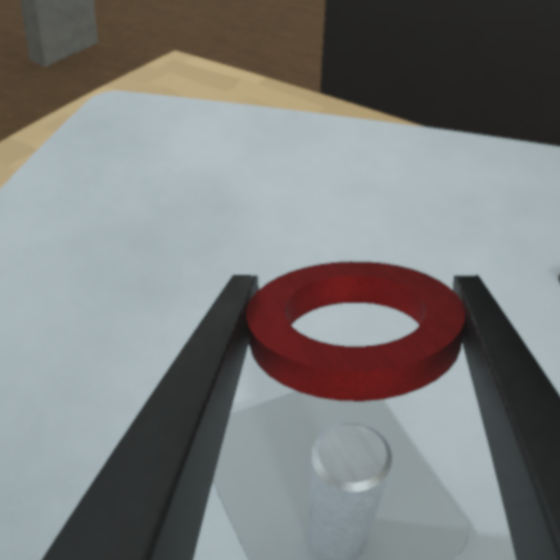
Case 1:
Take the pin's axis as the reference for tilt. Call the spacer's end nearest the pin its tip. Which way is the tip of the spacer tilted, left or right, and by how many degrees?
Right, 6.4 degrees

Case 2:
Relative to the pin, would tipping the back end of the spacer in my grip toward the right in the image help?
Yes

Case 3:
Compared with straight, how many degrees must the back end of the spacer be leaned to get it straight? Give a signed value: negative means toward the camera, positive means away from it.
-17.1°

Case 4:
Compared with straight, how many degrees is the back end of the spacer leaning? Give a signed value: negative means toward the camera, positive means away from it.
+17.1°

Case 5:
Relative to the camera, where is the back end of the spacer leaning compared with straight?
Away from the camera

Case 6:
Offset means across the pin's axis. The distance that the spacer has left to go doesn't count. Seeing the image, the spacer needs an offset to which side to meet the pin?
The right

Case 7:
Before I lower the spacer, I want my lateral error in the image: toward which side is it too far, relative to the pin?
The left.

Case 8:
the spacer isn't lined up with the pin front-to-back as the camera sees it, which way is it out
forward, toward the camera

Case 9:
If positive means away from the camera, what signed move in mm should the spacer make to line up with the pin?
+2.6 mm
